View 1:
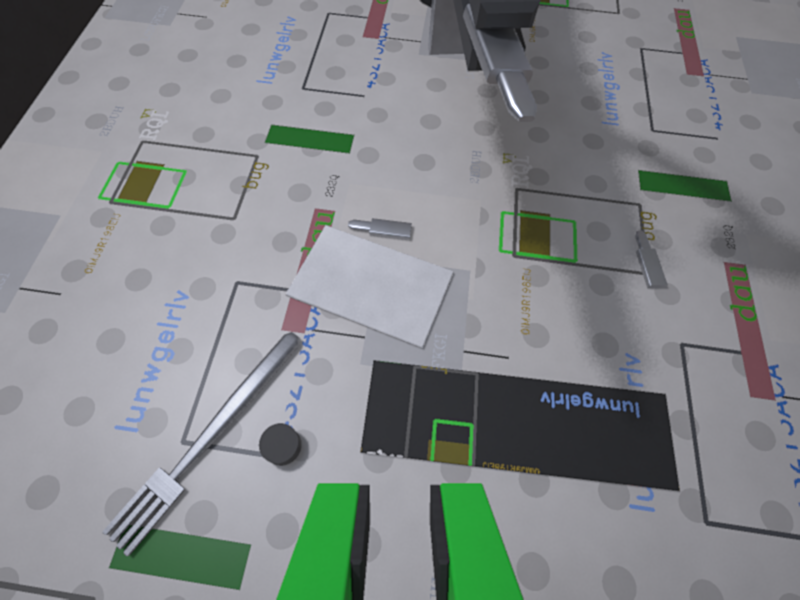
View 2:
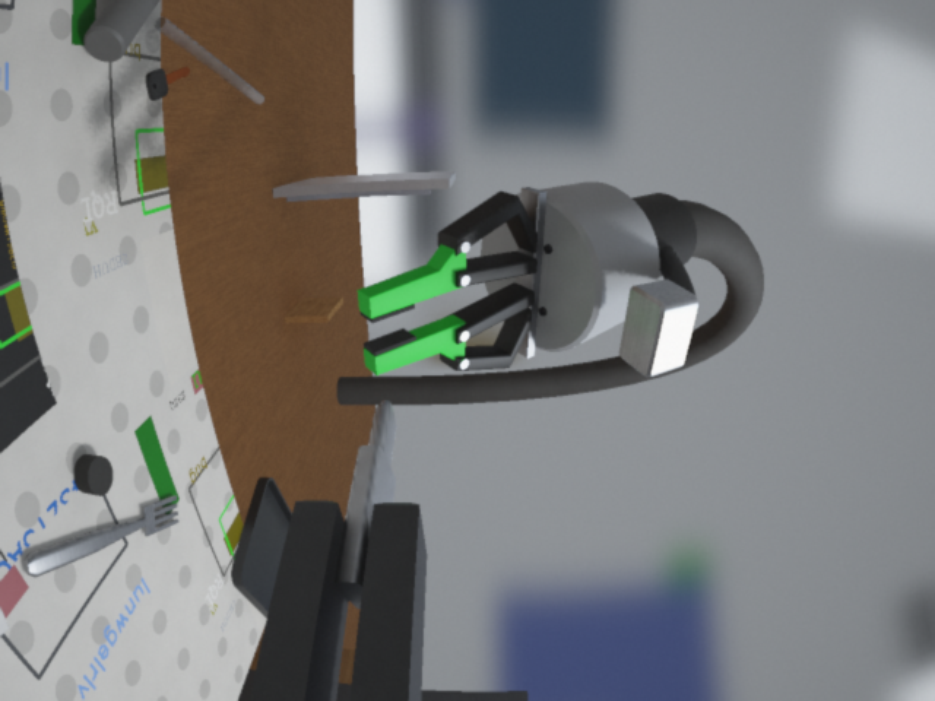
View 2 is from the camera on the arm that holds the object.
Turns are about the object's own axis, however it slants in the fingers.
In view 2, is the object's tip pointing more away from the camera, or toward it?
away
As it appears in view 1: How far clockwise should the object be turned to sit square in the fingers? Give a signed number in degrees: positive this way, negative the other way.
-9
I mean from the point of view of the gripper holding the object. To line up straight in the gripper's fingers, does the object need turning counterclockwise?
no
